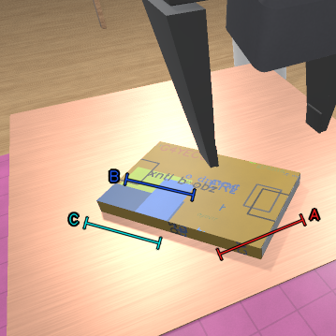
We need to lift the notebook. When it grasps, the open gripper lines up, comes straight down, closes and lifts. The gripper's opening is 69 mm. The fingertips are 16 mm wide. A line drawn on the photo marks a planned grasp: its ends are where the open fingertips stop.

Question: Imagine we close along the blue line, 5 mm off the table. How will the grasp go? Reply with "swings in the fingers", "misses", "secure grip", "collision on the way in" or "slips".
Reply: collision on the way in
